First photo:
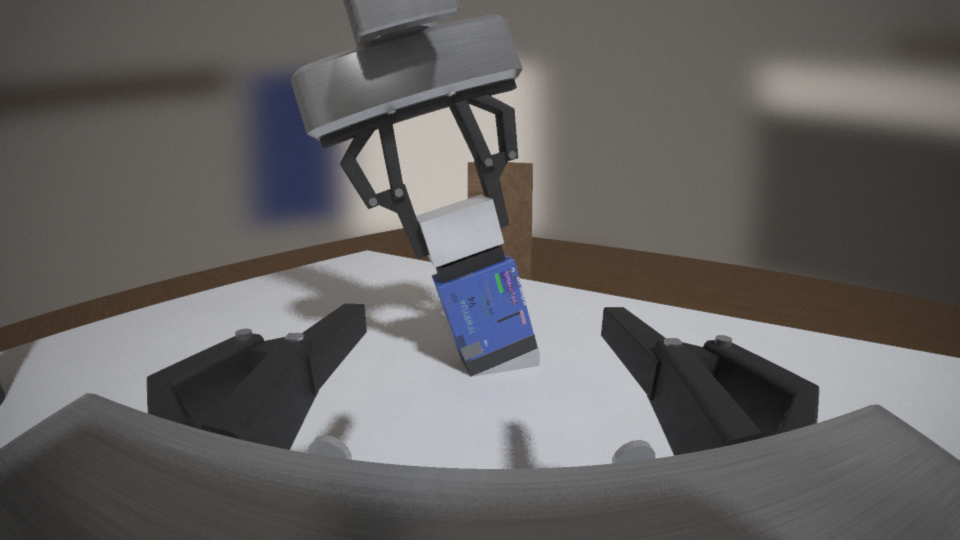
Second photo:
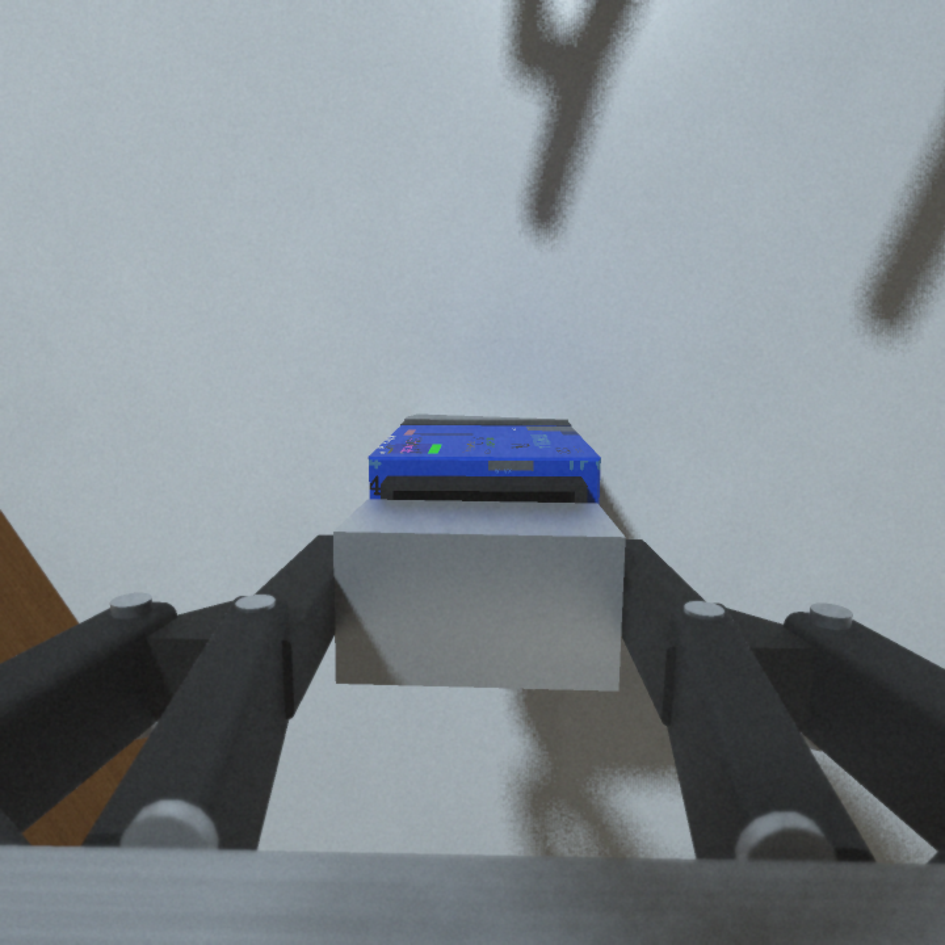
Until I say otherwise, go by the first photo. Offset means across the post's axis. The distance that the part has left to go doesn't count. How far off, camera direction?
5.0 mm too far from the camera.
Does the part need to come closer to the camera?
Yes.
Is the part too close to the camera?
No.
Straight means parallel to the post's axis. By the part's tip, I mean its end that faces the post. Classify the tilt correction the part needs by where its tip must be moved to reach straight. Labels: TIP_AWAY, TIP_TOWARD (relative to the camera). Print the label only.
TIP_TOWARD
